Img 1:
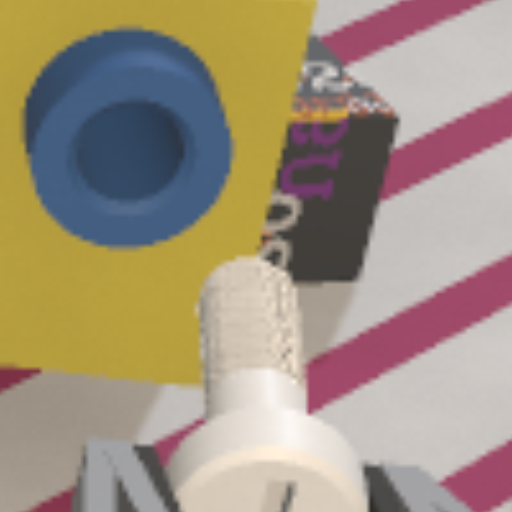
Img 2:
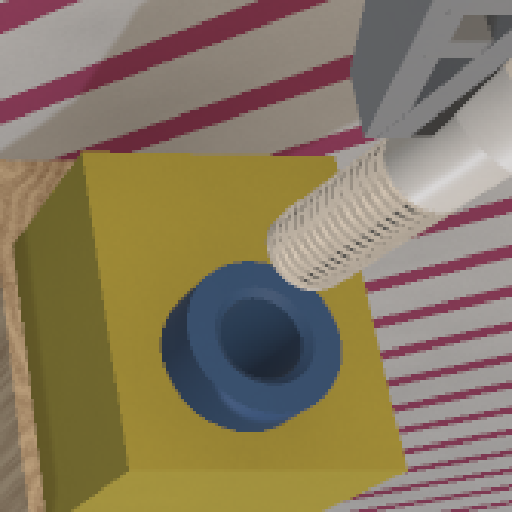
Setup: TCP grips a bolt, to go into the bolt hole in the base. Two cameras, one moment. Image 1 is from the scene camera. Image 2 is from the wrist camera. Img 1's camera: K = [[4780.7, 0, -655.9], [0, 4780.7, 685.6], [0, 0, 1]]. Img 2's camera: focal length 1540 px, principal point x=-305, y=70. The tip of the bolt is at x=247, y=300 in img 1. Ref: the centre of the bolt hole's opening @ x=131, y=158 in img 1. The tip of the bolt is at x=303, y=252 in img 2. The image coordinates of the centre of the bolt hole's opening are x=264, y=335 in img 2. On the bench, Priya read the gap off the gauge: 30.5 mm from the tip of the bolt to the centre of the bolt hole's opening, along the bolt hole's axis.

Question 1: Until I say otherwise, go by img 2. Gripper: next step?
Swing the bolt's back end 6 degrees left, pivoting on its leading end. Shift the bolt 8.3 mm right. Then guide it straight in.
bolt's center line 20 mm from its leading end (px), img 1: x=254, y=392
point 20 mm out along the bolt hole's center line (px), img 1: x=153, y=243
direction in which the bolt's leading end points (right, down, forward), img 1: [0.13, -0.51, 0.85]
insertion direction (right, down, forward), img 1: [0.03, -0.53, 0.85]
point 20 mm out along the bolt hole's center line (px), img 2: x=331, y=284
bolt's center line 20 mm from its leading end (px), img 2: x=403, y=184
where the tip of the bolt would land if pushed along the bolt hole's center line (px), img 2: x=204, y=334
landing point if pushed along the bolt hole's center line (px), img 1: x=209, y=168
